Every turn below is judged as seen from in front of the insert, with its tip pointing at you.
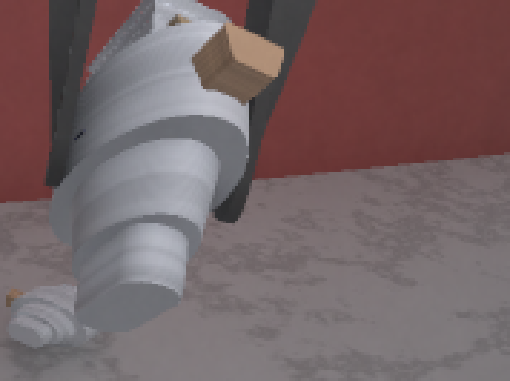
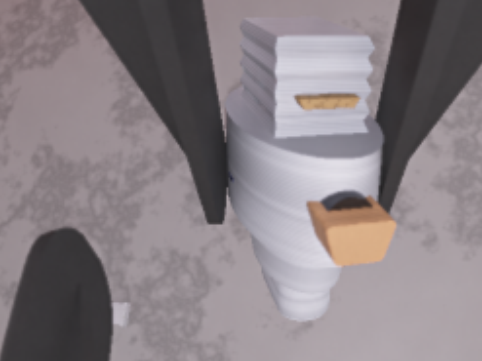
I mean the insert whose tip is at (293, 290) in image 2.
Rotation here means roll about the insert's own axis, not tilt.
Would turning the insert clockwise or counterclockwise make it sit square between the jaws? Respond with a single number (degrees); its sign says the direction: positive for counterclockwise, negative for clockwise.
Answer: 17
